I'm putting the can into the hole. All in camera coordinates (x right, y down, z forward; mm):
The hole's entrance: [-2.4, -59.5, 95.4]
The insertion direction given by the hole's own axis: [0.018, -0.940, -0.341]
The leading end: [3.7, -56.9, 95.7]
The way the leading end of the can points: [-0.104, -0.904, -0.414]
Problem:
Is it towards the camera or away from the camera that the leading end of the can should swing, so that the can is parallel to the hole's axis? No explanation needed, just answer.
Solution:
Away

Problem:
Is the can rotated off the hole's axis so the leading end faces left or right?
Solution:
Left

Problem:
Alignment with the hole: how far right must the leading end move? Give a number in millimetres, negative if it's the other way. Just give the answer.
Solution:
-6.2

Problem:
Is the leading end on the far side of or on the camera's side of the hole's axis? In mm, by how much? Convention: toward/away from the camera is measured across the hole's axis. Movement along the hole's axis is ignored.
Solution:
Camera's side, 0.6 mm
